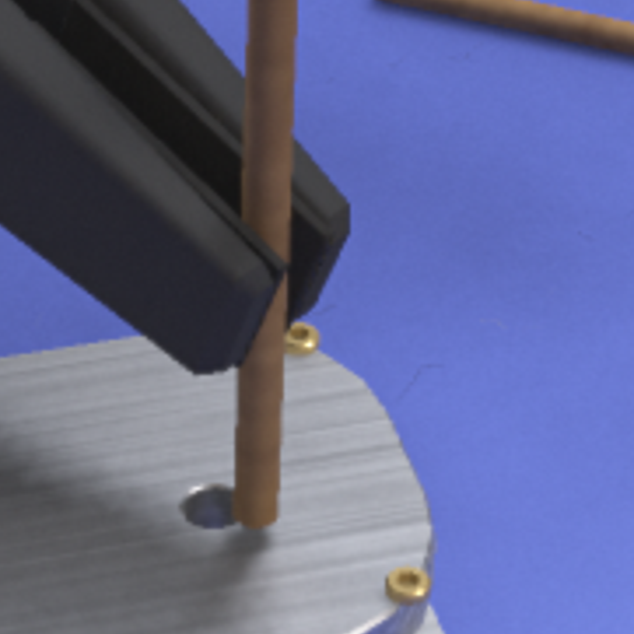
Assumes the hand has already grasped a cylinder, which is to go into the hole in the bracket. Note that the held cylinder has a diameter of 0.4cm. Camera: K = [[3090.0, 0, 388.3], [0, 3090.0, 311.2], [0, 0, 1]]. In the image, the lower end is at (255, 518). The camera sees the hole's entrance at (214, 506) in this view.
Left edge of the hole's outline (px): (182, 506)
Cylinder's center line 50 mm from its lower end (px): (271, 32)
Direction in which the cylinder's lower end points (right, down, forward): [-0.05, 0.81, 0.58]
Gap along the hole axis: 2 mm
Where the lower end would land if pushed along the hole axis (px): (255, 532)
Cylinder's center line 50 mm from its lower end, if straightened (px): (252, 38)
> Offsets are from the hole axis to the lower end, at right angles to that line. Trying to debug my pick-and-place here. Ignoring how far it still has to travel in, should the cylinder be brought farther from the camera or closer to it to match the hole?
Farther
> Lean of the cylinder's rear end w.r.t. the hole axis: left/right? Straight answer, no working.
Right
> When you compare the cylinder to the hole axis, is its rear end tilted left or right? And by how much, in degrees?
Right, 2°
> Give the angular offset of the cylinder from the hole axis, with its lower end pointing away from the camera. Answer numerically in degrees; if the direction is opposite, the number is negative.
-1
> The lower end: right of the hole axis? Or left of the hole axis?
Right
